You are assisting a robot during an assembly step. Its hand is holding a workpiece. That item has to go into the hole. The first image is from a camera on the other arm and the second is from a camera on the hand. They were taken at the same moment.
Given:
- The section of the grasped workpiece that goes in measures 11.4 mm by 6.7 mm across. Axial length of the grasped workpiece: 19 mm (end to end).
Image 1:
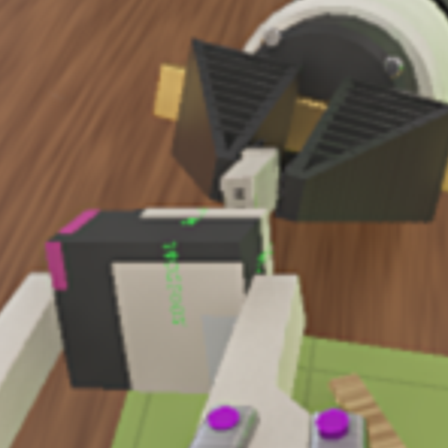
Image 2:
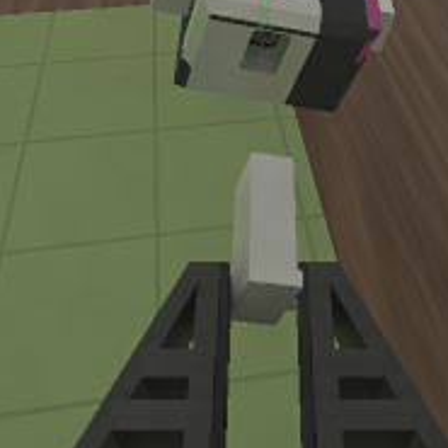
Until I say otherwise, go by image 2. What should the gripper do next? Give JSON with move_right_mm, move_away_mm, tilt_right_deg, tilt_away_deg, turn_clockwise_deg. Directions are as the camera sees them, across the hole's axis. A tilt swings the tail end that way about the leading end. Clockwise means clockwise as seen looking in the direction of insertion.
{"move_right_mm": 0.2, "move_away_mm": 2.7, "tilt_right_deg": 0, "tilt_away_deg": 0, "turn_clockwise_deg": 0}

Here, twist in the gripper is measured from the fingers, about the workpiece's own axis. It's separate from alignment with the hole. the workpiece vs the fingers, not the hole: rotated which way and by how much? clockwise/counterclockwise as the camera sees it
clockwise, 15°

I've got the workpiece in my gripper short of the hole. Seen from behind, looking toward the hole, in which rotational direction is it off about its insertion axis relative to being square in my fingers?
Clockwise

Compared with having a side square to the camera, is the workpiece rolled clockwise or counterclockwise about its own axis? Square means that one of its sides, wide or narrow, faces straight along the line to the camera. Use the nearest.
Clockwise

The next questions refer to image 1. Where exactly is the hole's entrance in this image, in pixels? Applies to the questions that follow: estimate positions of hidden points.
(198, 258)

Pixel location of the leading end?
(239, 203)

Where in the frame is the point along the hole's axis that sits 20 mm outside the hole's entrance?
(229, 223)

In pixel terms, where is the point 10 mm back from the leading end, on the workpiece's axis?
(252, 189)

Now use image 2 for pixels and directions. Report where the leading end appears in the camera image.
(263, 173)

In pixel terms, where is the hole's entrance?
(264, 52)

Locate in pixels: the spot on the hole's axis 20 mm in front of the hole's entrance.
(264, 151)

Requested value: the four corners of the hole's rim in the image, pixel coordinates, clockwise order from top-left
(254, 28), (293, 35), (275, 75), (238, 69)

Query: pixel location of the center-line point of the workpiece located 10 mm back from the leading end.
(263, 238)

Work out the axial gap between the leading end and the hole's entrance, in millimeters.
25.4

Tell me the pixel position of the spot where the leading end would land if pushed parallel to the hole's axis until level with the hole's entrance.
(264, 43)

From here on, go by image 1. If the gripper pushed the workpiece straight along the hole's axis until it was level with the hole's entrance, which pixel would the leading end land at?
(201, 245)
